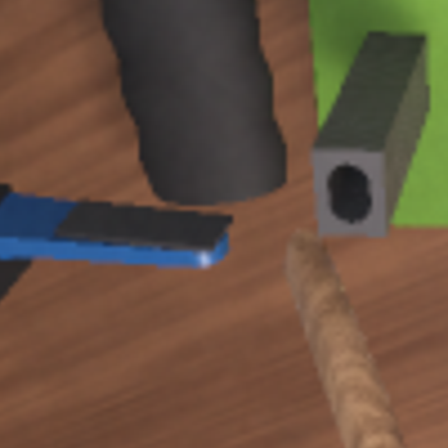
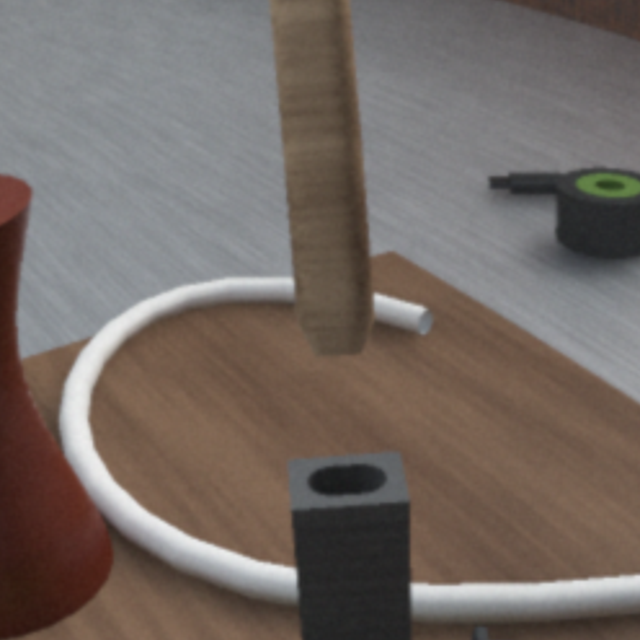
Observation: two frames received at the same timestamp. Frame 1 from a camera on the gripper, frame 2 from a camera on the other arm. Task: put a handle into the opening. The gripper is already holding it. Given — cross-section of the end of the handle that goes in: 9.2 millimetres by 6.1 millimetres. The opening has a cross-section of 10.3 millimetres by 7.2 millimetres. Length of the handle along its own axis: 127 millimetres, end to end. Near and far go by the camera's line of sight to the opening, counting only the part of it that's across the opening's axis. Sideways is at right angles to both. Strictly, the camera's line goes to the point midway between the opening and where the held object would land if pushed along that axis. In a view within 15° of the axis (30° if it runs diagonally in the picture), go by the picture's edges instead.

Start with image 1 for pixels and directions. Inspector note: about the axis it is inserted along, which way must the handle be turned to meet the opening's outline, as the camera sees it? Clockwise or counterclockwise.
counterclockwise
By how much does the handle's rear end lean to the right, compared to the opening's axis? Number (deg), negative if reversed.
+19.3
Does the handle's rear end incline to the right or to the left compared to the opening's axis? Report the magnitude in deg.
19.3 deg right
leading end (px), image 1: [300, 246]
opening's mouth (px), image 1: [349, 194]
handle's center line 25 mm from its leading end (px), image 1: [330, 326]
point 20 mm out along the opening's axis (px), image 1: [327, 249]
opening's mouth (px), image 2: [347, 479]
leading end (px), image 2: [338, 353]
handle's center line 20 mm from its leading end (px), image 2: [325, 183]
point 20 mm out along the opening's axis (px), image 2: [338, 340]
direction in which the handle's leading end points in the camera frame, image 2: [0.09, 0.95, 0.31]
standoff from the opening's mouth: 20.2 mm
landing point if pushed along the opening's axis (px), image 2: [346, 497]
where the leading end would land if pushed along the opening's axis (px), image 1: [325, 191]
